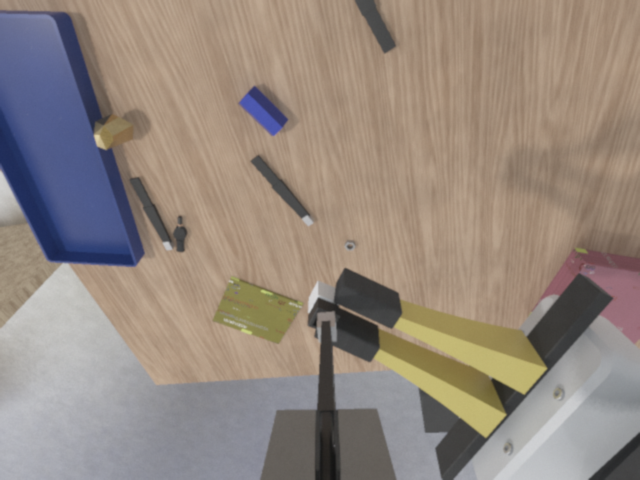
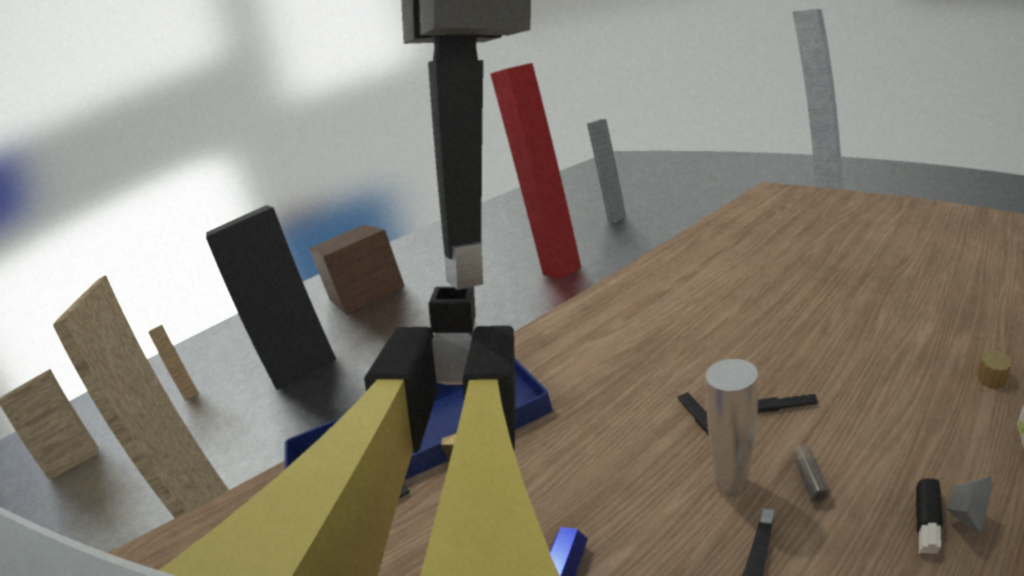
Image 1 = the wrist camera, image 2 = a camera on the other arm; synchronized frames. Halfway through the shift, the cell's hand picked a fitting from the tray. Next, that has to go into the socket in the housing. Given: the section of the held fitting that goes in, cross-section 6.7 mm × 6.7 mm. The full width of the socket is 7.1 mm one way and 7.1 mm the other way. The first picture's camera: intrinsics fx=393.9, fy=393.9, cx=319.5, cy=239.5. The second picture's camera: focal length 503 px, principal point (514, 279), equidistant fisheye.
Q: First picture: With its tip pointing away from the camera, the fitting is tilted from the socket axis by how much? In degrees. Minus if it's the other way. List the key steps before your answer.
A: If it were straight, the fitting would be seen about 35° from end-on
It's seen about 34° from end-on
Its tail end leans 35 - 34 = 1° closer to the camera, so its tip points farther from the camera
Answer: 1
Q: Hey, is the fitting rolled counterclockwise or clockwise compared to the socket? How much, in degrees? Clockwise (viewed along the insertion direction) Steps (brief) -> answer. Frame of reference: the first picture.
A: Across its tip, its midline runs from (318, 319) to (335, 318)
Matched to the socket, that would run from (319, 315) to (334, 322)
So it's rolled about 31° counterclockwise
Answer: Counterclockwise, 31 deg
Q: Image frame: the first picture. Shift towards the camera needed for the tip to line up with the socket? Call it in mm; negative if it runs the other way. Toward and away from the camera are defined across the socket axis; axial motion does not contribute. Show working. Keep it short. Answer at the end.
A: The first picture: tip at (326, 319), socket at (323, 321)
The second picture: tip at (464, 283), socket at (451, 293)
Let g be the gap along the axis, d the offset away from the first picture's camera, and s the offset to the right in the first picture
s ≈ 1.3 mm
In the first picture it looks -1.0 mm out along the axis: 0.58 g + 0.82 d - 0.01 s = -1.0
In the second picture it looks 2.2 mm out along the axis: 0.93 g - 0.11 d - 0.36 s = 2.2
Solving: g = 2.5 mm, d = -3.0 mm
Answer: -3.0
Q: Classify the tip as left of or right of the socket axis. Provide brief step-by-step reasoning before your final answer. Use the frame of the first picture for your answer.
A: Tip at (326, 319), socket at (323, 321)
Gap along the axis ≈ 2.5 mm
Pushed straight in, it lands at (326, 315)
Its miss has a component of 3.1 px right
Scale that way ≈ 2.47 px/mm
Offset = 3.1 / 2.47 = 1.3 mm
Answer: Right
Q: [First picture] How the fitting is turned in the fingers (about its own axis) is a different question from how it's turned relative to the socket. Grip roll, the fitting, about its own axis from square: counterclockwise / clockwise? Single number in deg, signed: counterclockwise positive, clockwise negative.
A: 5
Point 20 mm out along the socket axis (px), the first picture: (324, 354)
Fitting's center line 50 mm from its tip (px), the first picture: (327, 420)
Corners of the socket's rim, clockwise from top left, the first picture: (319, 311), (335, 318), (327, 331), (312, 325)
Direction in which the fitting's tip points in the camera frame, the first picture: [0.01, -0.38, 0.92]
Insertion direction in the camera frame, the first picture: [0.00, -0.40, 0.92]
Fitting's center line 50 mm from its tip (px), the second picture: (455, 68)
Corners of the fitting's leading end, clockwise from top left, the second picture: (446, 281), (471, 276), (483, 284), (457, 290)
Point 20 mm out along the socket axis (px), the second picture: (446, 212)
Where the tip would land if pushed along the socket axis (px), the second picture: (465, 292)
